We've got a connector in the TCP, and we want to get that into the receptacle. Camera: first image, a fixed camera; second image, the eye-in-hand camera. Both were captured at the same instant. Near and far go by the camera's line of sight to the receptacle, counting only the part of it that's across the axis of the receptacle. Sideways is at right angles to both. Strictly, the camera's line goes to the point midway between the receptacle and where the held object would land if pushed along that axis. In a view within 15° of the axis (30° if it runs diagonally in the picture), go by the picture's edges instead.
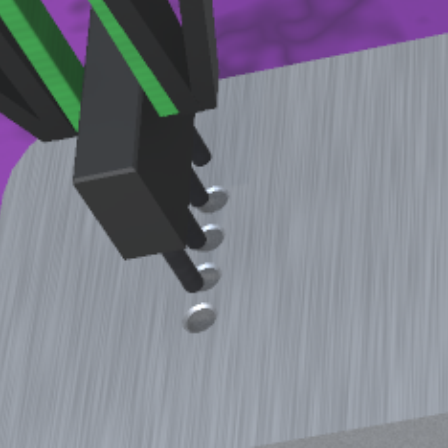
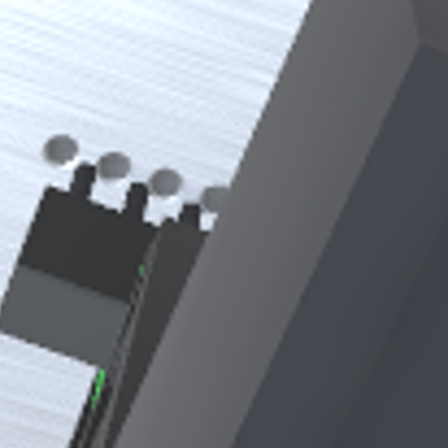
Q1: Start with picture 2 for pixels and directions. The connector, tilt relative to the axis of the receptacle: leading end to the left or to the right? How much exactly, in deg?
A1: right, 5°
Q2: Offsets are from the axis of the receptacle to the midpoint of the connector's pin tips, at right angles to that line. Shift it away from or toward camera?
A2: Toward
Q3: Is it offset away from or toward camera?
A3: Away
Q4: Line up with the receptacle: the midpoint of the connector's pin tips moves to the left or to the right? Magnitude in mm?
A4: left, 2.3 mm
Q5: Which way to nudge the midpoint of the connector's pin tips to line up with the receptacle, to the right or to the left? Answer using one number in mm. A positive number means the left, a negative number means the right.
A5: +2.3
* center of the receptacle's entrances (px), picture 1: (206, 257)
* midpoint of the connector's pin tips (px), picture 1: (198, 220)
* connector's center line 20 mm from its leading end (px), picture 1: (121, 98)
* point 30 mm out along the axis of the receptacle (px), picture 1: (91, 47)
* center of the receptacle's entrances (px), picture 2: (140, 176)
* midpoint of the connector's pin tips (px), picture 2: (164, 201)
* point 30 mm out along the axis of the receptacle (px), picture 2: (133, 387)
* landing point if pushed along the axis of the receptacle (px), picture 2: (164, 184)
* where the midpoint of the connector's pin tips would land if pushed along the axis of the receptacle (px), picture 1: (208, 239)
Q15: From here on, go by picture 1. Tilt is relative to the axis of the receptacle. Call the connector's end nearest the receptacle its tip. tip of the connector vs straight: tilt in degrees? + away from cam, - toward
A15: +5°
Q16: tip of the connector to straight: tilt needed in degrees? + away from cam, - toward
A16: -5°
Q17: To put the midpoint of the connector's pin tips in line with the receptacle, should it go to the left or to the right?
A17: left
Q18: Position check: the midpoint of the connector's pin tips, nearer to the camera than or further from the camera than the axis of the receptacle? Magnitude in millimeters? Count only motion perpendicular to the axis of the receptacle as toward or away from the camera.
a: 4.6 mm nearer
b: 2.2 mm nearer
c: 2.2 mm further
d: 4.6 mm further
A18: c
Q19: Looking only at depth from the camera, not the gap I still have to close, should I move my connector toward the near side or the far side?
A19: Toward the near side.
